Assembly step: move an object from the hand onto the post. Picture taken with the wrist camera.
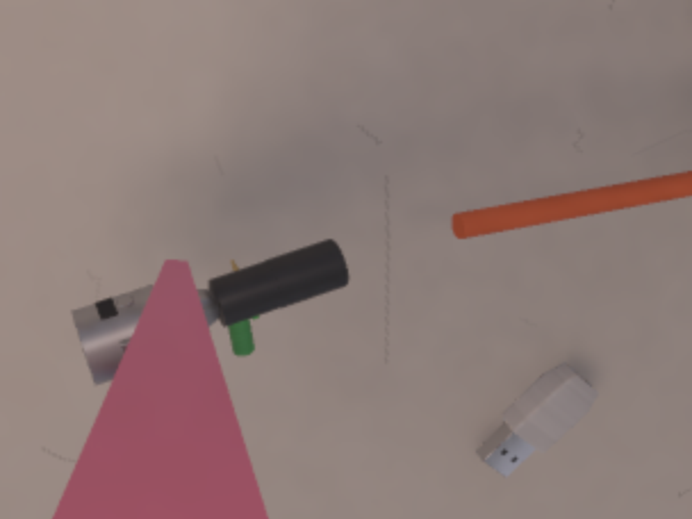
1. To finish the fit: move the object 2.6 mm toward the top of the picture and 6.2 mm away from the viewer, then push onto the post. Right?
Not yet. Tilt the object's back end 7.8° toward the top of the picture and 4.3° toward the viewer, pivoting on its leading end. Then make that move, and push it straight on.

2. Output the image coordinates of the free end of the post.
[457, 226]

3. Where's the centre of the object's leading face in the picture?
[339, 262]

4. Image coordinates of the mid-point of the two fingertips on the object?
[172, 308]

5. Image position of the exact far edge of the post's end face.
[451, 227]

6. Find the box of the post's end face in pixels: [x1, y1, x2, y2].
[451, 213, 464, 239]

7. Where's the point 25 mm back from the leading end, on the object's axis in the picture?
[216, 303]

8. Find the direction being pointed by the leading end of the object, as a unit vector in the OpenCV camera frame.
[0.94, -0.30, 0.16]

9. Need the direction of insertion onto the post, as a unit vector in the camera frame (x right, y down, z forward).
[0.96, -0.17, 0.23]

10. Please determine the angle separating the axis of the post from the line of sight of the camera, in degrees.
63.5

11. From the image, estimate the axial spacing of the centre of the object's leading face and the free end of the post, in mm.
28.7

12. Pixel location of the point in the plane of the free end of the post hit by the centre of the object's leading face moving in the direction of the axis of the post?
[474, 236]
